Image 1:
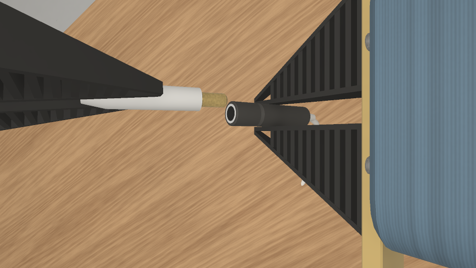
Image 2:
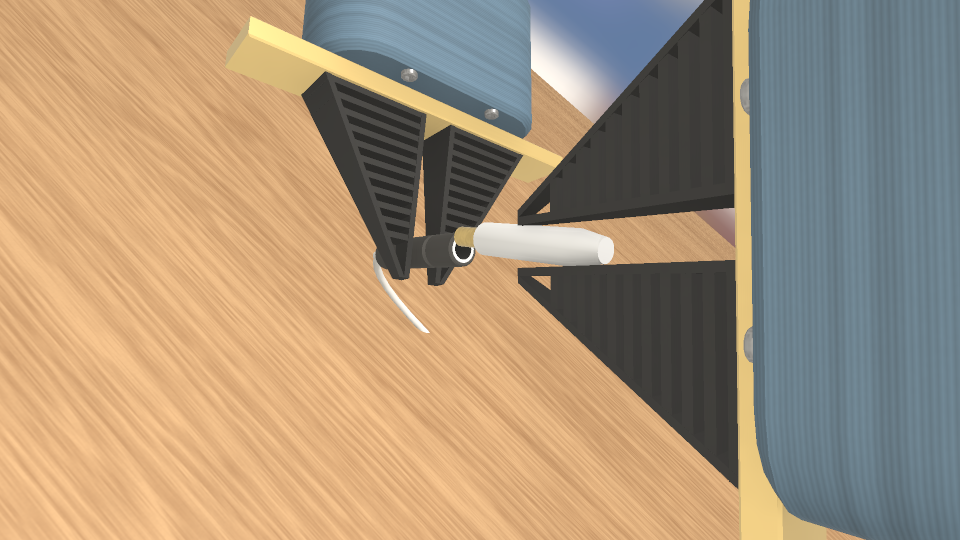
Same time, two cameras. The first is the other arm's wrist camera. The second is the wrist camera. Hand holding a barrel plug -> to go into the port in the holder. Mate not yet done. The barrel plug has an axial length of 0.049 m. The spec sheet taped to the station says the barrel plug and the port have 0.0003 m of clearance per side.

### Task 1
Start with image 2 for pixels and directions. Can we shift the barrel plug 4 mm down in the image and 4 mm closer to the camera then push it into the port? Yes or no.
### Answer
No. That move goes the wrong way. Swing the barrel plug's tail end 7 degrees up in the image, pivoting on its tip. Shift the barrel plug 4 mm down in the image and 4 mm farther from the camera. Then slide it straight in.
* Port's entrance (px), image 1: (230, 113)
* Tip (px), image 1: (225, 100)
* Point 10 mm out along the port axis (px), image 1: (208, 112)
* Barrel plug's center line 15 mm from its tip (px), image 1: (188, 99)
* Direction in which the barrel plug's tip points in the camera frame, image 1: [0.90, -0.02, 0.43]
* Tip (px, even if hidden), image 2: (460, 236)
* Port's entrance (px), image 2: (463, 249)
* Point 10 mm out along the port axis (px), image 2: (485, 247)
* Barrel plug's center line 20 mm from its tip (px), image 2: (509, 241)
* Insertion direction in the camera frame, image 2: [-0.65, 0.02, 0.76]
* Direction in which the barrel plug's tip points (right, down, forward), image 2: [-0.64, -0.11, 0.76]
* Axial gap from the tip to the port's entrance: 4 mm
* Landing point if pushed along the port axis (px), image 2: (451, 237)
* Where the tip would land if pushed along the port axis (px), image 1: (234, 101)
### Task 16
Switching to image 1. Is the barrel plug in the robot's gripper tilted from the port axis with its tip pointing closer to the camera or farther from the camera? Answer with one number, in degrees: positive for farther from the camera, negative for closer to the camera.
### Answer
-7
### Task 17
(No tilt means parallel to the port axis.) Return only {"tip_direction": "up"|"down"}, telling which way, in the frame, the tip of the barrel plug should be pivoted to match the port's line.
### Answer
{"tip_direction": "down"}
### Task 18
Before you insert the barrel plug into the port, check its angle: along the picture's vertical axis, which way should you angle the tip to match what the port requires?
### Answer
Down
